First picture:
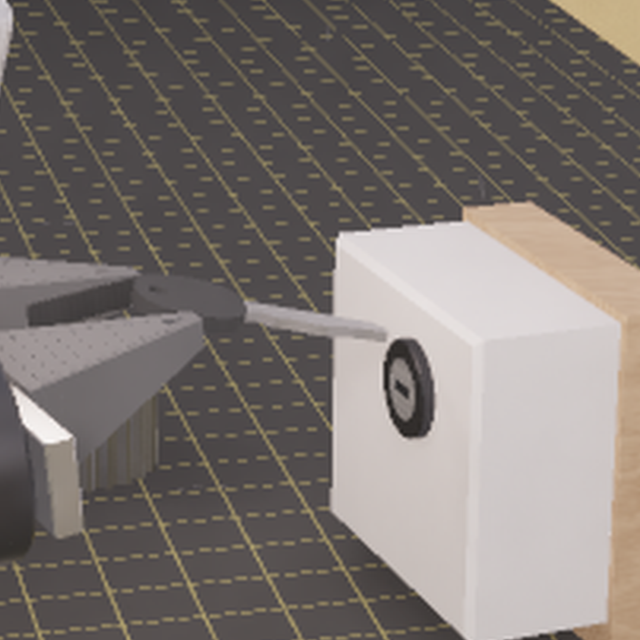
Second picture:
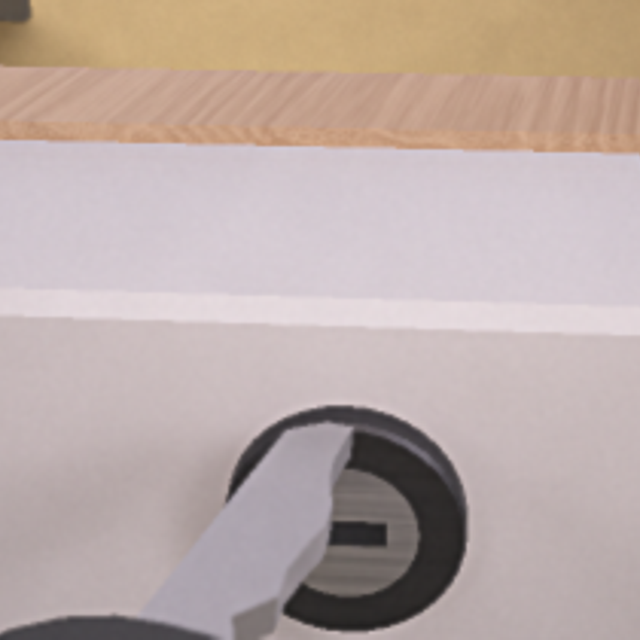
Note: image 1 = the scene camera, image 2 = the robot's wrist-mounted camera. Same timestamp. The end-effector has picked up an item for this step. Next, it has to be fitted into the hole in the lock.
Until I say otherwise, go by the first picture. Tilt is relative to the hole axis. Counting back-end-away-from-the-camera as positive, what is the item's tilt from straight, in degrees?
7 degrees
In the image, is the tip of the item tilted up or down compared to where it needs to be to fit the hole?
down
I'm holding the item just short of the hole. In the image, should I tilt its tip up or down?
Up
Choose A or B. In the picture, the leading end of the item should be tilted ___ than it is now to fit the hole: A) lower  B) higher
B
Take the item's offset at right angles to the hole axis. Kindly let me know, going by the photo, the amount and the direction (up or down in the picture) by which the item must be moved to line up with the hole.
Down, 12 mm
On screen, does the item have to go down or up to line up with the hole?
Down
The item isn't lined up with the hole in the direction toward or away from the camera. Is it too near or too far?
Too near
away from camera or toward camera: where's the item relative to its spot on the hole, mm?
toward camera, 5 mm
